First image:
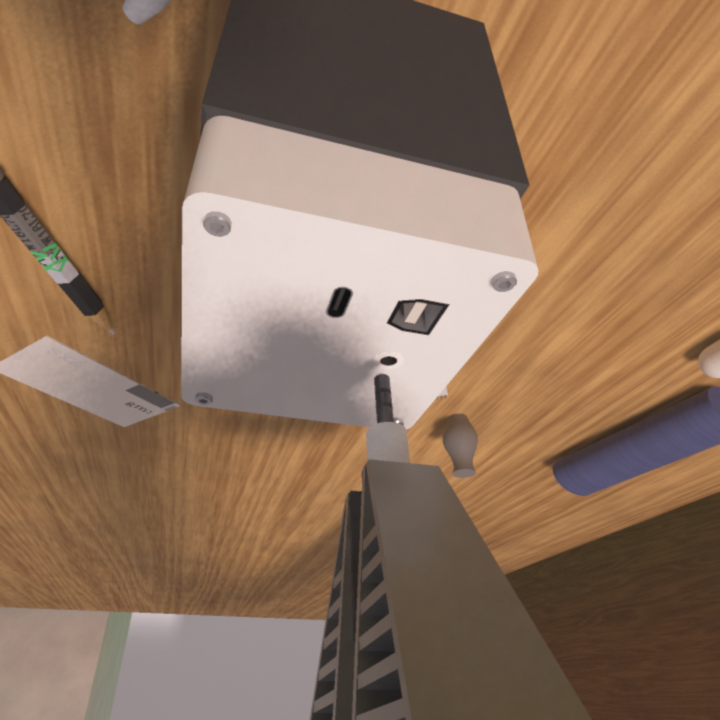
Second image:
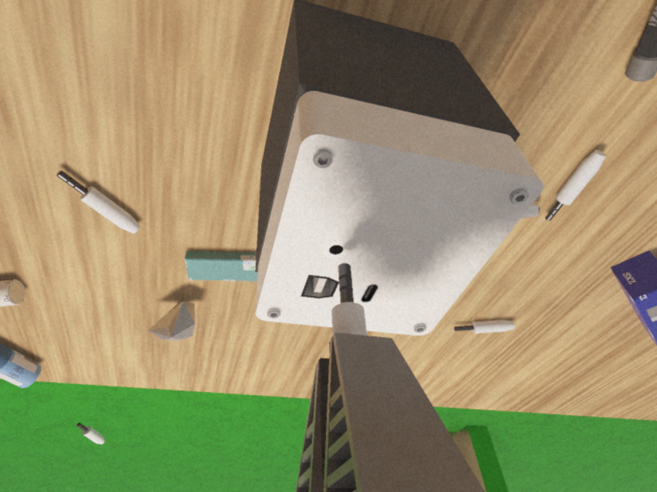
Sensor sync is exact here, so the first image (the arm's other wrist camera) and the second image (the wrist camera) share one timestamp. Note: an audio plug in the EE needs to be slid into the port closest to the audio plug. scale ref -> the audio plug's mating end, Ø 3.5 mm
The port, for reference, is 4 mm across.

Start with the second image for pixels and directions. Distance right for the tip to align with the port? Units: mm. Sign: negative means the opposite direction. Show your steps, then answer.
Tip at (344, 265), port at (336, 249)
Gap along the axis ≈ 4.9 mm
Pushed straight in, it lands at (342, 252)
Its miss has a component of 5.9 px right
Scale that way ≈ 3.64 px/mm
Offset = 5.9 / 3.64 = 1.6 mm
Answer: -1.6
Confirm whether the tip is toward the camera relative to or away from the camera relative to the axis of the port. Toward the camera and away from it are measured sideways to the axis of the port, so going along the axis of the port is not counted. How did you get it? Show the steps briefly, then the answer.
The second image: tip at (344, 265), port at (336, 249)
The first image: tip at (381, 376), port at (388, 360)
Let g be the gap along the axis, d the offset away from the second image's camera, and s the offset to the right in the second image
s ≈ 1.6 mm
In the second image it looks 4.4 mm out along the axis: 0.73 g + 0.69 d - 0.01 s = 4.4
In the first image it looks 3.4 mm out along the axis: 0.84 g - 0.55 d + 0.02 s = 3.4
Solving: g = 4.8 mm, d = 1.3 mm
Answer: away
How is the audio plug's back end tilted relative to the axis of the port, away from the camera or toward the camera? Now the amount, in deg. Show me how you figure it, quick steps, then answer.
If it were straight, the audio plug would be seen about 49° from end-on
It's seen about 54° from end-on
Its back end leans 54 - 49 = 5° away from the camera, so its tip points toward the camera
Answer: away, 5 deg
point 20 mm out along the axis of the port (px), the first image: (392, 443)
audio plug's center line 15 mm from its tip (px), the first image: (386, 437)
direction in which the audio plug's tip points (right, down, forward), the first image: [-0.03, -0.78, 0.62]
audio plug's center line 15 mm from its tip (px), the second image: (348, 314)
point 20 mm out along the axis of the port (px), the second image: (343, 309)
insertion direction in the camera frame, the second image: [-0.07, -0.72, 0.69]
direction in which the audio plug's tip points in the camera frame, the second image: [-0.03, -0.78, 0.62]
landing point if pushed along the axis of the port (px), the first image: (381, 358)
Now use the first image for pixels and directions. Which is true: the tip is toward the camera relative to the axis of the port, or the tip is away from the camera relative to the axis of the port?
toward
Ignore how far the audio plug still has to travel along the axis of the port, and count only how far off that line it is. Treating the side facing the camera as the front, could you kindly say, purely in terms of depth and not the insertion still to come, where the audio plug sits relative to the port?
In front of it
